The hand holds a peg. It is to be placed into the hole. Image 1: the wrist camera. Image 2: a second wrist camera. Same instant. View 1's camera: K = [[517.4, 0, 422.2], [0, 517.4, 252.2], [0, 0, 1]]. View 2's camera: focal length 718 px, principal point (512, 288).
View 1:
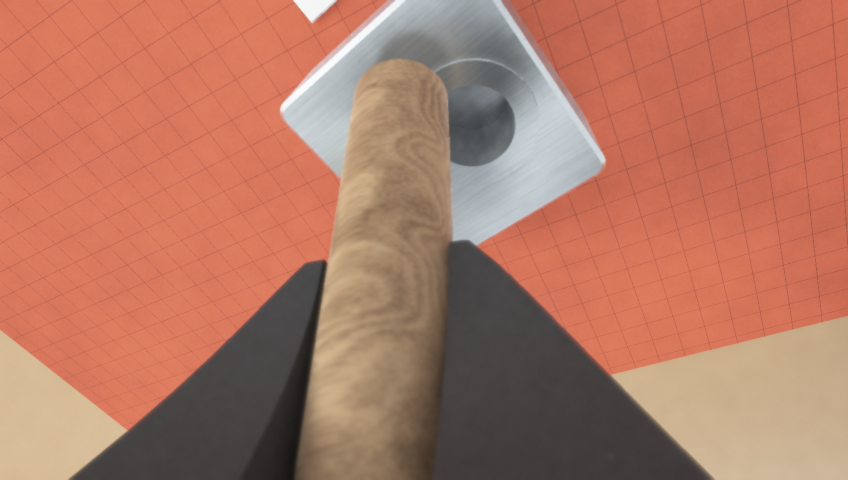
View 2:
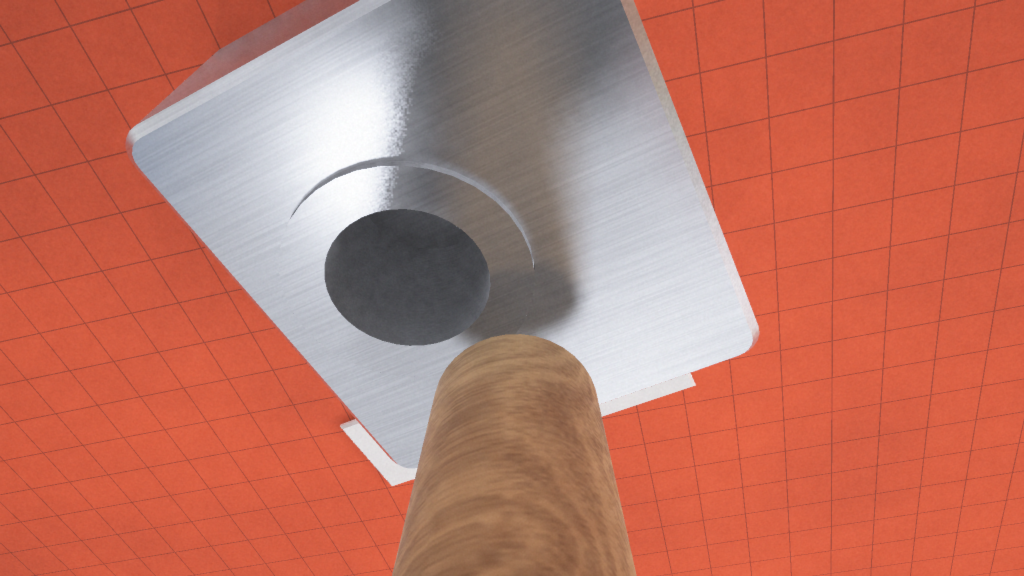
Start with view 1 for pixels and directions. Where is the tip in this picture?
(401, 102)

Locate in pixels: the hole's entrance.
(472, 127)

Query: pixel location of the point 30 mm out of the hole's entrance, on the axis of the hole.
(471, 182)

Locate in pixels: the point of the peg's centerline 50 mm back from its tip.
(391, 274)

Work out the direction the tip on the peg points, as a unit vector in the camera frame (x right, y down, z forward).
[0.01, -0.78, 0.63]

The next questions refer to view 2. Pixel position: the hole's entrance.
(407, 281)

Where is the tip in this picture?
(515, 410)

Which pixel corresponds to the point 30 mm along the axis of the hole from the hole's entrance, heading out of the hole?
(372, 453)

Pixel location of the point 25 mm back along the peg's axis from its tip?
(514, 533)

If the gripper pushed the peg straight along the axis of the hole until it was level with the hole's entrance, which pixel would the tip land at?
(515, 358)

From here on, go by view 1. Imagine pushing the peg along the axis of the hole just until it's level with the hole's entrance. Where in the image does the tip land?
(405, 87)

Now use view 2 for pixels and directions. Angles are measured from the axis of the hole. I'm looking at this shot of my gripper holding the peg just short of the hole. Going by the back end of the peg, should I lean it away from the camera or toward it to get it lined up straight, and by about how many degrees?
Away from the camera, 16°

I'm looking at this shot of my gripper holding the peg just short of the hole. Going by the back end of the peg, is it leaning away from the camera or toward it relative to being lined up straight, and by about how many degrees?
Toward the camera, 16°

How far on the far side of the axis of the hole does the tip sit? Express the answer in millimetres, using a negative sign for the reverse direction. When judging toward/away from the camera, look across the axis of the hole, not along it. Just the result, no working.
11.8

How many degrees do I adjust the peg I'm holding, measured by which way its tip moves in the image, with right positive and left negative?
-2°
